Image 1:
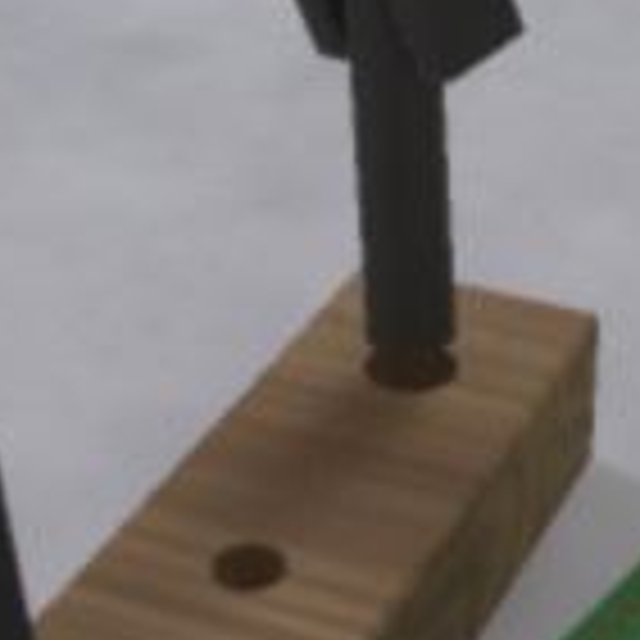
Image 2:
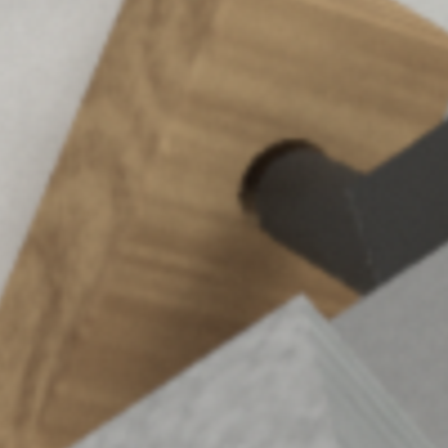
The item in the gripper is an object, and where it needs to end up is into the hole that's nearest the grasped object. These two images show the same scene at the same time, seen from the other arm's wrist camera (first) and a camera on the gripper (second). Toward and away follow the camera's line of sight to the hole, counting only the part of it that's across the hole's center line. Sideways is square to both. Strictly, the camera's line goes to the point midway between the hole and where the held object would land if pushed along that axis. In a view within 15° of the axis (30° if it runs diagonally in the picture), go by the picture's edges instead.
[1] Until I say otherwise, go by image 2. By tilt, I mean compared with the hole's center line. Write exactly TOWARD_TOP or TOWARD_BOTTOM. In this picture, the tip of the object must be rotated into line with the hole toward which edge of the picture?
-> TOWARD_TOP

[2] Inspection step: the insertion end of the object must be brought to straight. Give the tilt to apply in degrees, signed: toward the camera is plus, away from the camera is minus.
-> 12.7°
